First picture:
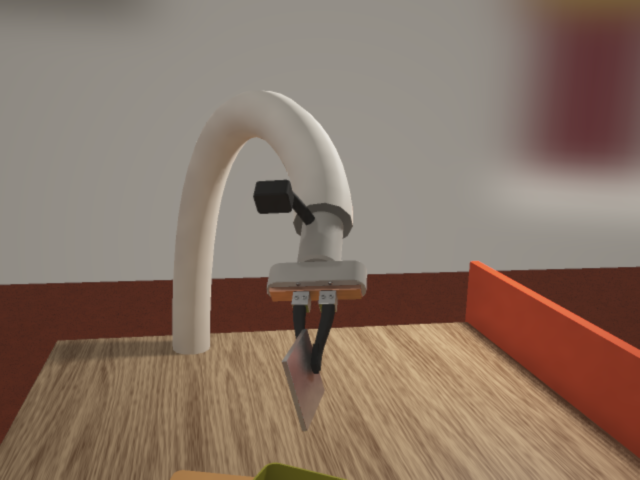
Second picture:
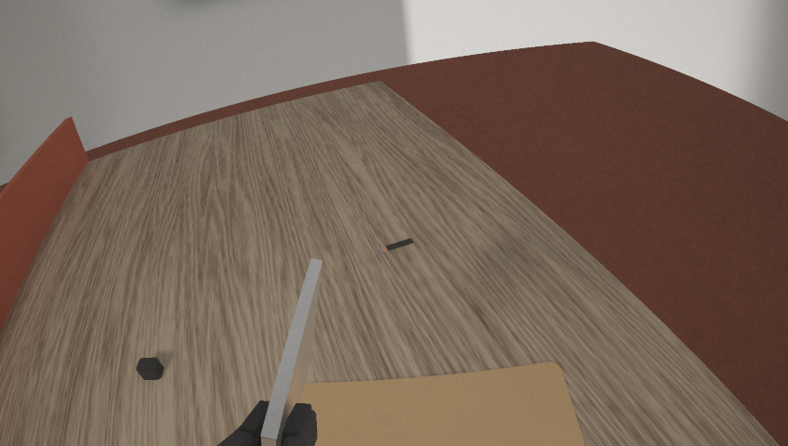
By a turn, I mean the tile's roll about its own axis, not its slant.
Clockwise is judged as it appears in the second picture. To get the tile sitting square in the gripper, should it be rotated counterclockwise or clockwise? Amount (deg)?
Counterclockwise, 11°
